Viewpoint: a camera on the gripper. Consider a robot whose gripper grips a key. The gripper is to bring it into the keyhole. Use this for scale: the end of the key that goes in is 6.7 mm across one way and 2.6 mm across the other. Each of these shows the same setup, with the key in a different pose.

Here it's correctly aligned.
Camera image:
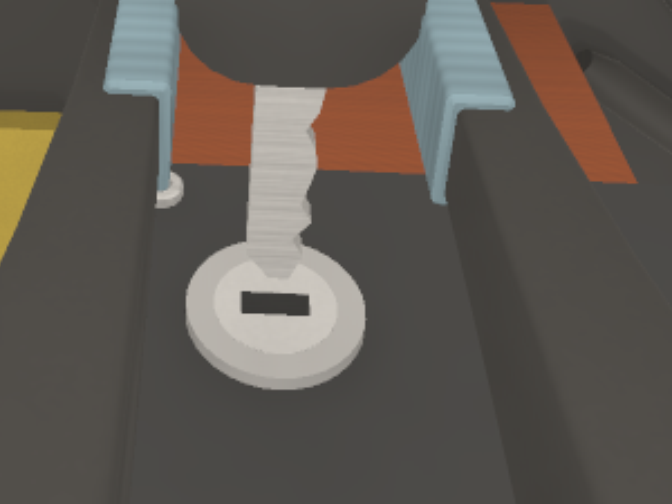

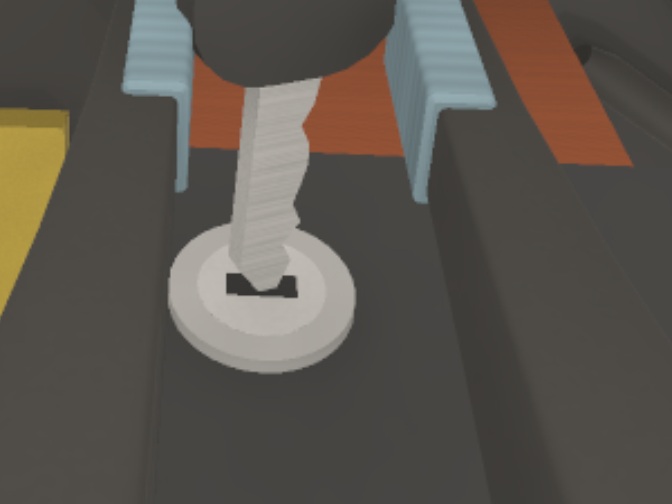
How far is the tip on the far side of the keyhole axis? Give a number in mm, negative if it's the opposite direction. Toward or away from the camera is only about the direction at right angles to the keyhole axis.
0

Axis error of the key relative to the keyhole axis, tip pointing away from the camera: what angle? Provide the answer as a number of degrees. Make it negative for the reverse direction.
-4.5

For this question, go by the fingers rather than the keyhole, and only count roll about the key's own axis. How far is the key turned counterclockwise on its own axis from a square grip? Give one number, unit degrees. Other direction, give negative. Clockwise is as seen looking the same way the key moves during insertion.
+26.5

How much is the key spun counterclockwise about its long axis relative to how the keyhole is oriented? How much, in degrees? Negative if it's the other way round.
+26.4

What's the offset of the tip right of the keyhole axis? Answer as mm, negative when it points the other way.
0
